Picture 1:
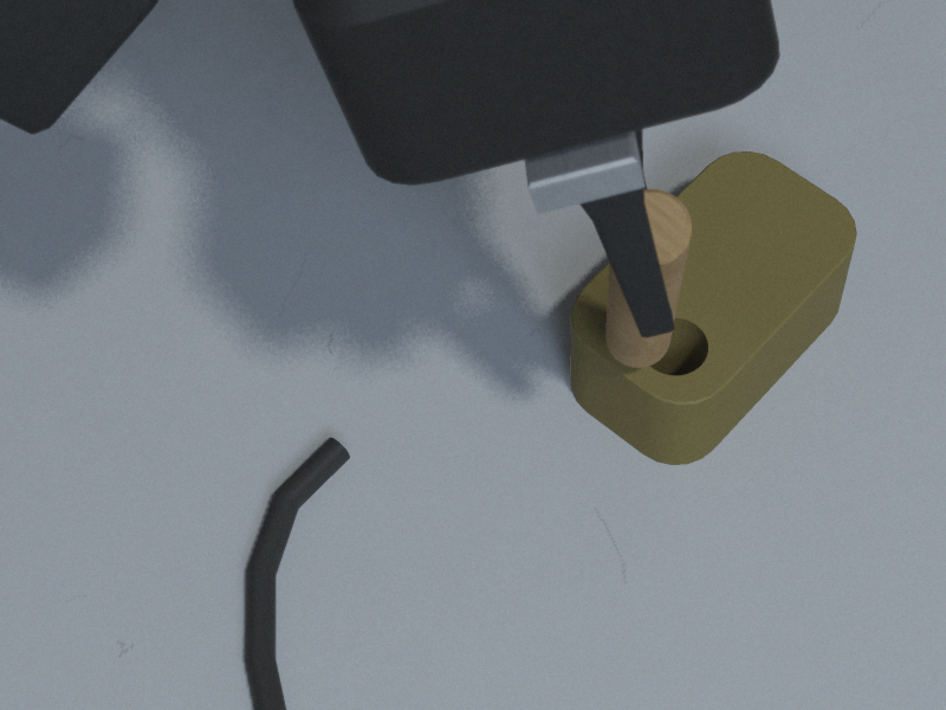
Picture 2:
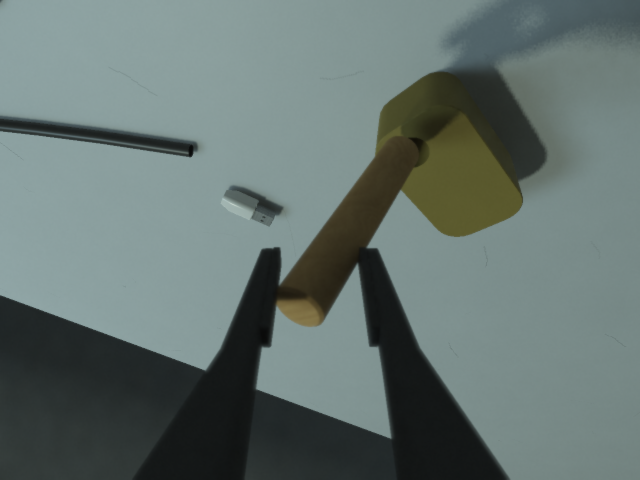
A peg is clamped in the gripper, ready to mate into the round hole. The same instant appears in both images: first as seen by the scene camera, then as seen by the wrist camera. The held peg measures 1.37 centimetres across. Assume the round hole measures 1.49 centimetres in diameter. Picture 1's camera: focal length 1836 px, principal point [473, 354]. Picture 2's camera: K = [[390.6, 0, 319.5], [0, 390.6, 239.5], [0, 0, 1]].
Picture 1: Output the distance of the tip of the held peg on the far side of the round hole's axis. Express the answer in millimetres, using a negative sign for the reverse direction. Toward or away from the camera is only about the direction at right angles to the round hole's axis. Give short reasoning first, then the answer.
Picture 1: tip at [638, 337], round hole at [674, 346]
Picture 2: tip at [401, 152], round hole at [410, 153]
Let g be the gap along the axis, d the offset away from picture 1's camera, and s the offset to the right in picture 1
s ≈ -8.0 mm
In picture 1 it looks 1.2 mm out along the axis: 0.52 g + 0.86 d + 0.02 s = 1.2
In picture 2 it looks -3.5 mm across the axis (right is positive): 0.93 d - 0.36 s = -3.5
Solving: g = 14.0 mm, d = -6.9 mm
Answer: -6.9

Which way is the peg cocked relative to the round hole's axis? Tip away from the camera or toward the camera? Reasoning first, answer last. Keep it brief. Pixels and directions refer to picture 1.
If it were straight, the peg would be seen about 31° from end-on
It's seen about 14° from end-on
Its back end leans 31 - 14 = 17° toward the camera, so its tip points away from the camera
Answer: Away
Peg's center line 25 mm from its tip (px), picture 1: [641, 307]
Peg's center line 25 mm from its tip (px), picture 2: [377, 188]
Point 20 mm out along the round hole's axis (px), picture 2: [410, 183]
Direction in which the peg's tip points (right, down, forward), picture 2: [0.45, -0.62, 0.64]
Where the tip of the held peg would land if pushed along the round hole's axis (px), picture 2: [401, 132]
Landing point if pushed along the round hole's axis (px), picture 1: [635, 369]
